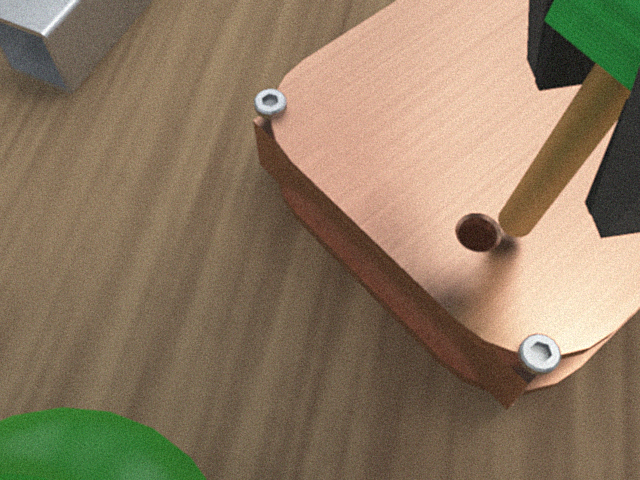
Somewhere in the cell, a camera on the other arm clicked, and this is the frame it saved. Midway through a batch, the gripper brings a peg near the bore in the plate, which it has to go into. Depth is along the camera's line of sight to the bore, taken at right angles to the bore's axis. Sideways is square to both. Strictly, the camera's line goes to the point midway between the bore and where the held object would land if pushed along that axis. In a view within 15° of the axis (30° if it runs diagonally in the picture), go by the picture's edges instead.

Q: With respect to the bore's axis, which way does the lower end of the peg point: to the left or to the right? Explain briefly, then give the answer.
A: Lower end at [514, 223]
30 mm back along its center line: [585, 123]
If it were straight, that would be at [565, 110]
The difference has a component of 22.8 px to the right
At about 7.57 px/mm, that's 22.8 / 7.57 = 3.0 mm
Its upper end leans asin(3.0 / 30) = 6° that way, so its lower end points to the left
Answer: left
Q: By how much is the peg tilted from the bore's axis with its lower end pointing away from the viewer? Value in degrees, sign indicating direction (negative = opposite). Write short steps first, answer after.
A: If it were straight, the peg would be seen about 34° from end-on
It's seen about 33° from end-on
Its upper end leans 34 - 33 = 1° toward the viewer, so its lower end points away from the viewer
Answer: 1
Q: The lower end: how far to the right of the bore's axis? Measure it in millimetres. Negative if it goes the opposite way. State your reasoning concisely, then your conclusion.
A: Lower end at [514, 223], bore at [478, 232]
Gap along the axis ≈ 3.9 mm
Pushed straight in, it lands at [509, 234]
Its miss has a component of 29.3 px to the right
Scale that way ≈ 5.65 px/mm
Offset = 29.3 / 5.65 = 5.2 mm
Answer: 5.2
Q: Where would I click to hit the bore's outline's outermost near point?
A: [471, 247]
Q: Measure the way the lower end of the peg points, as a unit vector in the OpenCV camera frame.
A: [-0.07, 0.43, 0.90]
